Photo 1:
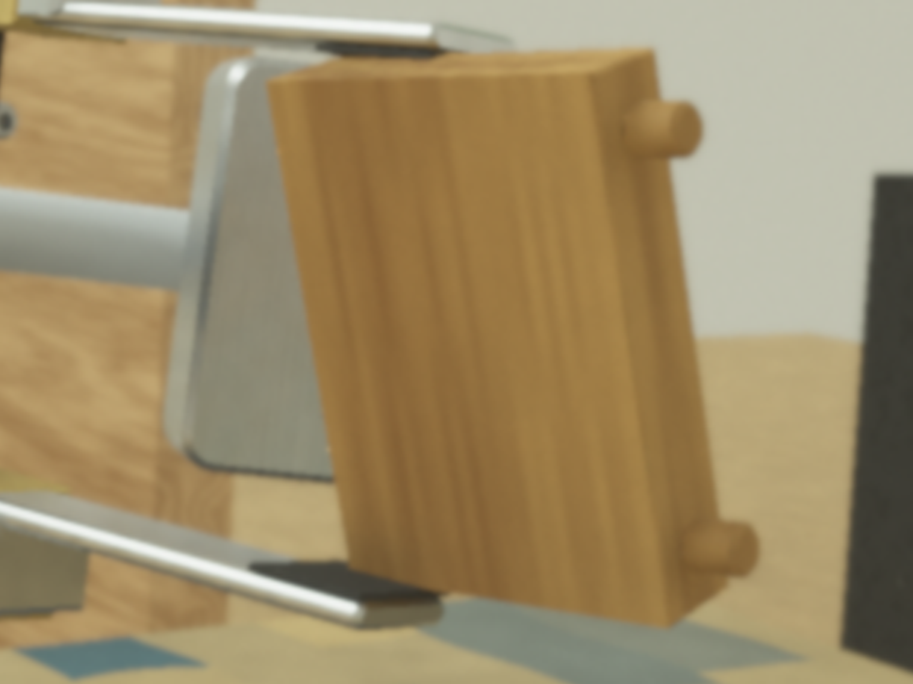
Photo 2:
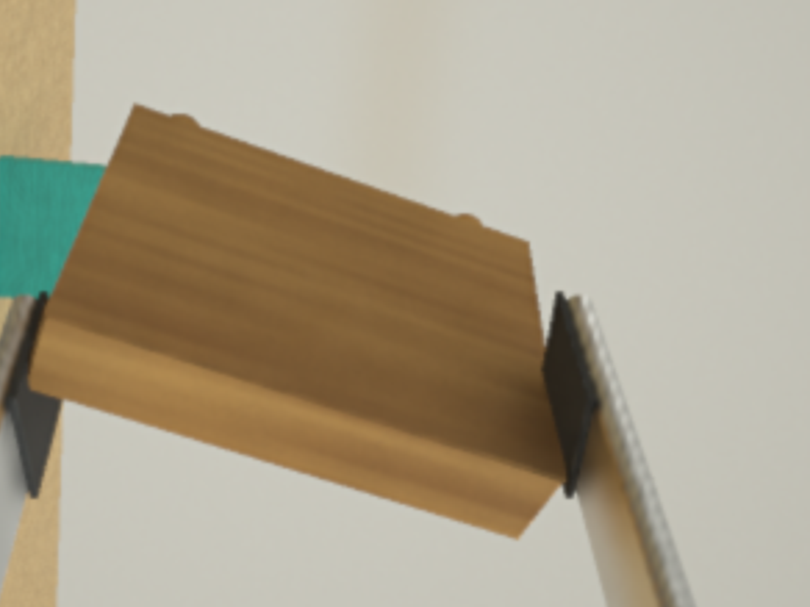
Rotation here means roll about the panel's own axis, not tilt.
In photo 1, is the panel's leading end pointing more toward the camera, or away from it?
toward
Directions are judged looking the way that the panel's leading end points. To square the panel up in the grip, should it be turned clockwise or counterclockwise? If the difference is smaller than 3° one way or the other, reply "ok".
counterclockwise
